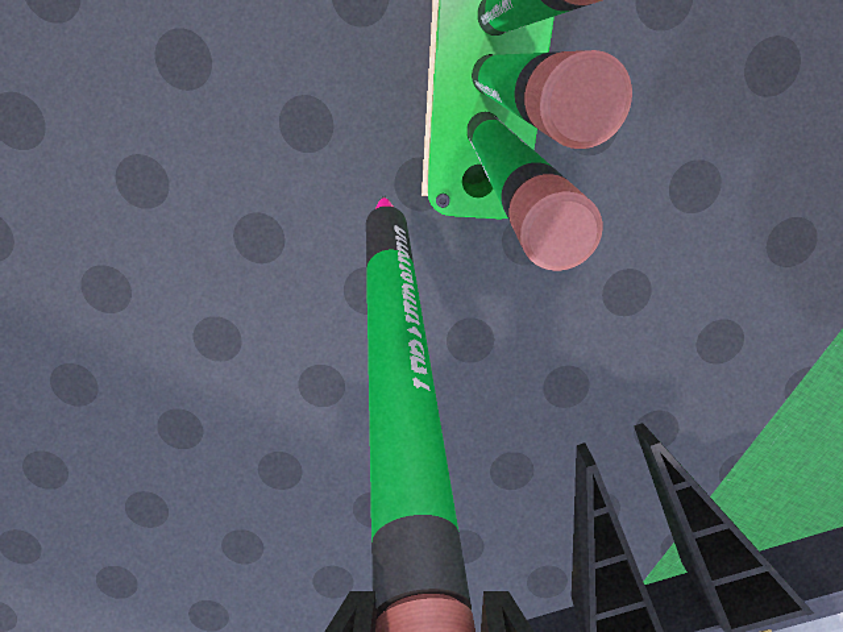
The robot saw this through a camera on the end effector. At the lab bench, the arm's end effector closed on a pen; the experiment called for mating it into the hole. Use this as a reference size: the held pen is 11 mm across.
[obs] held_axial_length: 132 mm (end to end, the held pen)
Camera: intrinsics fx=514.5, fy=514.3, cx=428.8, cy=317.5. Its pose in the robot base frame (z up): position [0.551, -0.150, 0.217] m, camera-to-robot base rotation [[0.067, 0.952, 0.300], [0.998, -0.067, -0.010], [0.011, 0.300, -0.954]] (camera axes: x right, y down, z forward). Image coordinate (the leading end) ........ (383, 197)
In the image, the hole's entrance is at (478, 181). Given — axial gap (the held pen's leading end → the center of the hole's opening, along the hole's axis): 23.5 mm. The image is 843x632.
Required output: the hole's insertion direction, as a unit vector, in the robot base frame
[-0.16, 0.02, -0.99]

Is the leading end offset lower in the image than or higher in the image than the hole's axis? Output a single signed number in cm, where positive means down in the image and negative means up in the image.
-0.03

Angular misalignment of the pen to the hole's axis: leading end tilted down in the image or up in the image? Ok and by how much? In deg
up, 9 degrees

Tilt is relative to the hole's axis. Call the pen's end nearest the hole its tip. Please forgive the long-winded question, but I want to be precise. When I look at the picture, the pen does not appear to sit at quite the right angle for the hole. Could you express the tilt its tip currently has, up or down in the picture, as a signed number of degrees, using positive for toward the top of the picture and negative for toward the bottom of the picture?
+9°

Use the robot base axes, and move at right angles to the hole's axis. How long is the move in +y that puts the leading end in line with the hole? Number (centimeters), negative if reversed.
3.02

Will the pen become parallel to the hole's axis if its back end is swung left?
yes

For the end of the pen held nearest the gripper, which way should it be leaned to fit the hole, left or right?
left

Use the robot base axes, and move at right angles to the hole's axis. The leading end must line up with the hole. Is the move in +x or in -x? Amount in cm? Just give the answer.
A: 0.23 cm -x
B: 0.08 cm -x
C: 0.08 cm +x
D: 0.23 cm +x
D

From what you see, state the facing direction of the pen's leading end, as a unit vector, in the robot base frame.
[-0.32, -0.08, -0.95]
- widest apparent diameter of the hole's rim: 35 px
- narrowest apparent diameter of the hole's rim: 33 px
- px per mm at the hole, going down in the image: 3.0
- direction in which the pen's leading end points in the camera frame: [-0.11, -0.58, 0.81]
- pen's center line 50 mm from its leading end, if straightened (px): (365, 254)
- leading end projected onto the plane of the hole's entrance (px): (389, 180)
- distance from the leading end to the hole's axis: 3.03 cm
